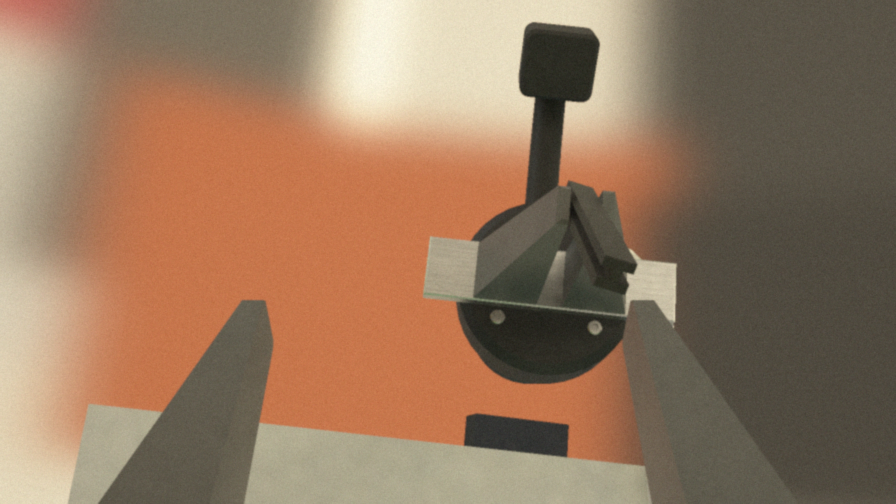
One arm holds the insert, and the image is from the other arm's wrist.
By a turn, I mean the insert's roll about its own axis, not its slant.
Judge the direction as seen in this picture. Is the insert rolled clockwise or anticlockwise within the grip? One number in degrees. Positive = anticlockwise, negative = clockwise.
-12
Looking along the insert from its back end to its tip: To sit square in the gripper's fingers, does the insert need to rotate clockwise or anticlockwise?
Clockwise
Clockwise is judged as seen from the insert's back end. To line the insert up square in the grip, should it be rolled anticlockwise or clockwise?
Clockwise
